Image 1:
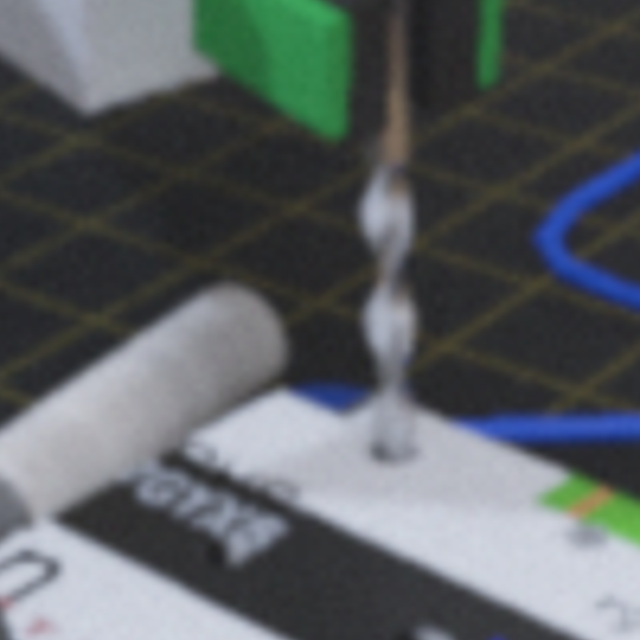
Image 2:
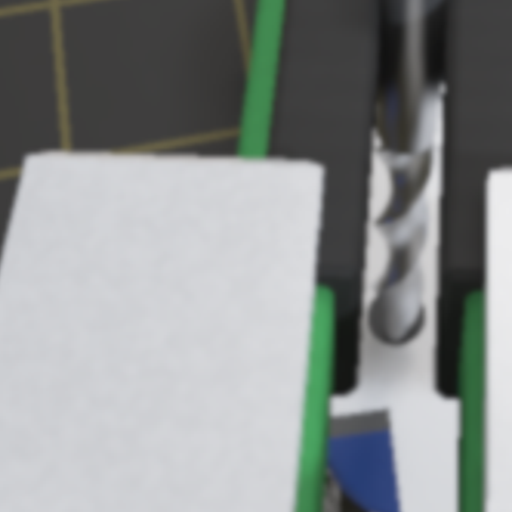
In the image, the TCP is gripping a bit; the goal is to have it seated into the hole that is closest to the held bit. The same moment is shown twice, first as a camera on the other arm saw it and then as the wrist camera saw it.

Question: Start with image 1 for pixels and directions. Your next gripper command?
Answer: It's lined up and straight, so push it straight in.
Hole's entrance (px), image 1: [392, 450]
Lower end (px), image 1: [393, 449]
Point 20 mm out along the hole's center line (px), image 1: [388, 269]
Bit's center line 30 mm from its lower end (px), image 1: [385, 172]
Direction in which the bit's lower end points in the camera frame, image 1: [0.02, 0.84, 0.54]
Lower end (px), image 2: [395, 315]
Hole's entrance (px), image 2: [396, 316]
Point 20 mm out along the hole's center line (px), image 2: [401, 205]
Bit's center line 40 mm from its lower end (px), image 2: [410, 65]
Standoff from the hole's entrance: 0.2 mm
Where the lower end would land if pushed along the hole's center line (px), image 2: [395, 316]
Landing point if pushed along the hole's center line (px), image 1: [393, 450]

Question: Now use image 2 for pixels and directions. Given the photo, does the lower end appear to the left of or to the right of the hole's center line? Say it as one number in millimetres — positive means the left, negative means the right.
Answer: 0.1
